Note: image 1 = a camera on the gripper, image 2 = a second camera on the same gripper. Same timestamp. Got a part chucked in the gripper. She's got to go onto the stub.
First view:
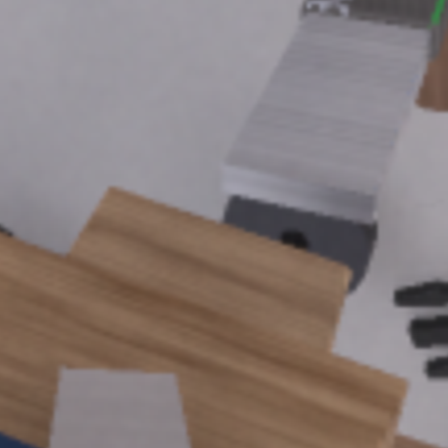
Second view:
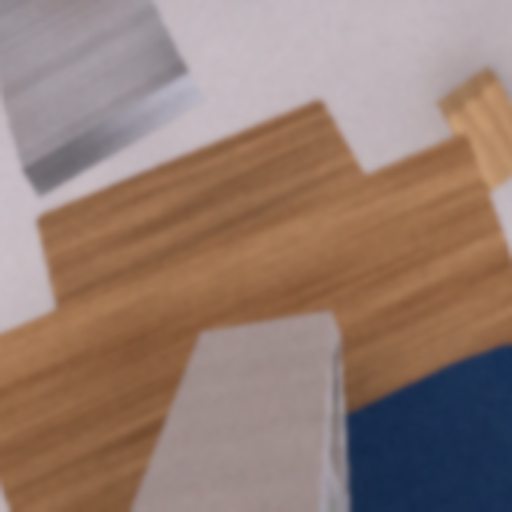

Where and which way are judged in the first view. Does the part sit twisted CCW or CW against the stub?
It sits twisted 9° CW.

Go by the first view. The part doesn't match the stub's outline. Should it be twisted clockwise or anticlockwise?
anticlockwise

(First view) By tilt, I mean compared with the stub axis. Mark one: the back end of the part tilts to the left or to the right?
right

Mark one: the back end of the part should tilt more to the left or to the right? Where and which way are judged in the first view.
left

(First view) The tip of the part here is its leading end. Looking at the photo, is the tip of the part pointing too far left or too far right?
It's pointing too far left.

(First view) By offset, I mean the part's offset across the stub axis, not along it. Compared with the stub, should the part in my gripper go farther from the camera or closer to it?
It should go closer to the camera.

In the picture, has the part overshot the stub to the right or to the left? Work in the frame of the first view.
It has overshot to the left.
